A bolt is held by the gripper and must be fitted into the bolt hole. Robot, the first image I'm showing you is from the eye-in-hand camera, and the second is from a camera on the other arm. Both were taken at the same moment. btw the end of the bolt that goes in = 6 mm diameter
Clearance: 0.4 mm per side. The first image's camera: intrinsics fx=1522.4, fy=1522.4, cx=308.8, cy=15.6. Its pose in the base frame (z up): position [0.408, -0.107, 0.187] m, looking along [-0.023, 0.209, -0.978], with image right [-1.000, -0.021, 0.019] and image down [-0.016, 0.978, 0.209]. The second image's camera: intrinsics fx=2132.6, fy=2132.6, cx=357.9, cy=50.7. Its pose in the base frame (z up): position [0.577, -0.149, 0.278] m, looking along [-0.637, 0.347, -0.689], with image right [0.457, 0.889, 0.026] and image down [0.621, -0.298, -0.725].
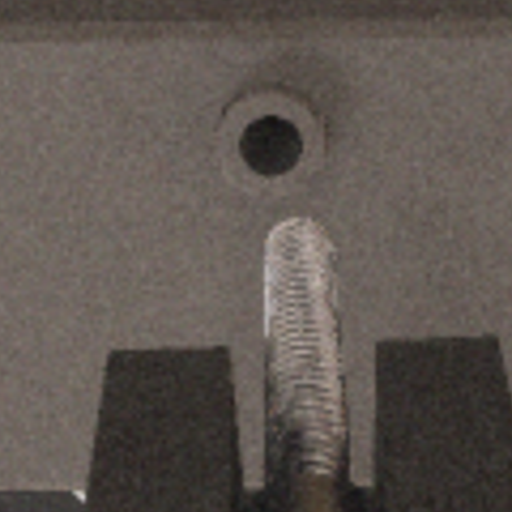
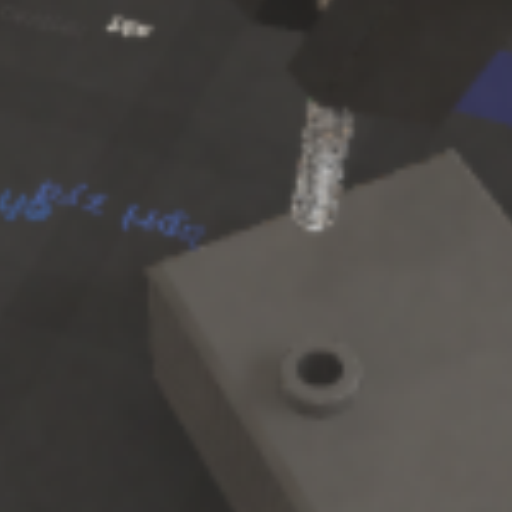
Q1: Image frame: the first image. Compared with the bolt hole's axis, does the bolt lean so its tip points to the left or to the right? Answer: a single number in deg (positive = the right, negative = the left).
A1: 0
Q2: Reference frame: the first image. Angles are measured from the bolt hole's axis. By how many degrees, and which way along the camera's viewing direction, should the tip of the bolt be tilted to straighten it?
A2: 7° away from the camera
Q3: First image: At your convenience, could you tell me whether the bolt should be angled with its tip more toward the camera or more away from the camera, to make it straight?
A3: Away
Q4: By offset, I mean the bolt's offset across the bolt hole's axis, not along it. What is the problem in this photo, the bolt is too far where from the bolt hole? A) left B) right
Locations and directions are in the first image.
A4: B
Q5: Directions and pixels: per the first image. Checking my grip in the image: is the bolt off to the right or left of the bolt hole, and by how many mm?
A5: Right, 3 mm
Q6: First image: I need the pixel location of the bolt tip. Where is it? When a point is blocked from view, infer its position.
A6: (299, 246)
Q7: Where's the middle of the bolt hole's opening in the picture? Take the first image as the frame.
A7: (271, 146)
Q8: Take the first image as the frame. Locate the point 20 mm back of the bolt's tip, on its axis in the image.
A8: (304, 376)
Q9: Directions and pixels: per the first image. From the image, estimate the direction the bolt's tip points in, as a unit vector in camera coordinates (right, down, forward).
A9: [-0.02, -0.33, 0.94]
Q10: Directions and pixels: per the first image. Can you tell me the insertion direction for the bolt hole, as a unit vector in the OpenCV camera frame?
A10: [-0.02, -0.21, 0.98]
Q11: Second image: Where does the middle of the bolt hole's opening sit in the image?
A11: (319, 368)
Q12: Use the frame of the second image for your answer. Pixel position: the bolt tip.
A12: (313, 216)
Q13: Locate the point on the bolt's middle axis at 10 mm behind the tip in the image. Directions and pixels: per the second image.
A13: (322, 162)
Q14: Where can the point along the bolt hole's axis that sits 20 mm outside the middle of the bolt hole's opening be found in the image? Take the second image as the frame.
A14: (321, 278)
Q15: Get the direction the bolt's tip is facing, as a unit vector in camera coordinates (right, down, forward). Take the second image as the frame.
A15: [-0.14, 0.76, 0.63]
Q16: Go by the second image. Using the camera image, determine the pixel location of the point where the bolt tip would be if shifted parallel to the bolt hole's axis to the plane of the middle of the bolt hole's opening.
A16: (310, 356)
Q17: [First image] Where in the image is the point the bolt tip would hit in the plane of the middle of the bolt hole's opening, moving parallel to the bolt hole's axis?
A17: (295, 144)
